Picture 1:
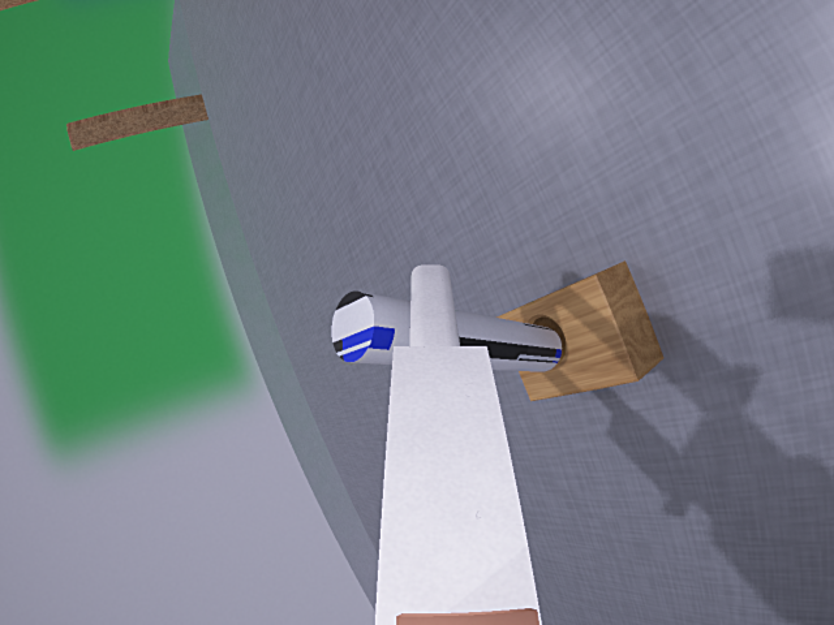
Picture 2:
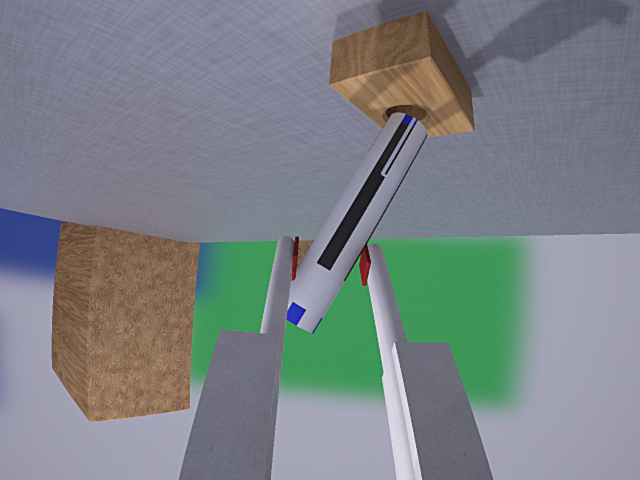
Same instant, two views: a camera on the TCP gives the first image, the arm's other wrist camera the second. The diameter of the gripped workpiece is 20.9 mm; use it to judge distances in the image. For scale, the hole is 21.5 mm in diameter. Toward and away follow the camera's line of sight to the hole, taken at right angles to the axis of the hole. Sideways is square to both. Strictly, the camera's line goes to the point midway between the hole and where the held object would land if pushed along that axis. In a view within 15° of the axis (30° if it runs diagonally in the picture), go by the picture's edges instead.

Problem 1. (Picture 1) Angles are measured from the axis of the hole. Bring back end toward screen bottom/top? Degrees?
Toward screen bottom, 17.4°
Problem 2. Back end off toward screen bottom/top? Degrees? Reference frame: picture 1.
Toward screen top, 17.4°
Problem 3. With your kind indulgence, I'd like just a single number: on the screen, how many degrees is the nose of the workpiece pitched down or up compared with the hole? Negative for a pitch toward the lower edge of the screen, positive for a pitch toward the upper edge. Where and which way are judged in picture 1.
-17.4°
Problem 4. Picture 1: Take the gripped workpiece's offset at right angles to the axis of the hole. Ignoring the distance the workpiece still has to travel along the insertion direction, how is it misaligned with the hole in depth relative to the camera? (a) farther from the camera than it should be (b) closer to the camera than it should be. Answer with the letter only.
b
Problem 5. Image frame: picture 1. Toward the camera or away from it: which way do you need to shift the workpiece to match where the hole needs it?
Away
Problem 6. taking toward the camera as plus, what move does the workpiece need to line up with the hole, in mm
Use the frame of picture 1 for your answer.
-3 mm
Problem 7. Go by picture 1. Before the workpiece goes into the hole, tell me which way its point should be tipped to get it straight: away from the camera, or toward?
Toward
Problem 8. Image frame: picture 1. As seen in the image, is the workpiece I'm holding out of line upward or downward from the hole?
downward
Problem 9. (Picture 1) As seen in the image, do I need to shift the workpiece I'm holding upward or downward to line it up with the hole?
upward
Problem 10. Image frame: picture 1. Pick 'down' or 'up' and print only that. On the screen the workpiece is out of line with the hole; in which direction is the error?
down
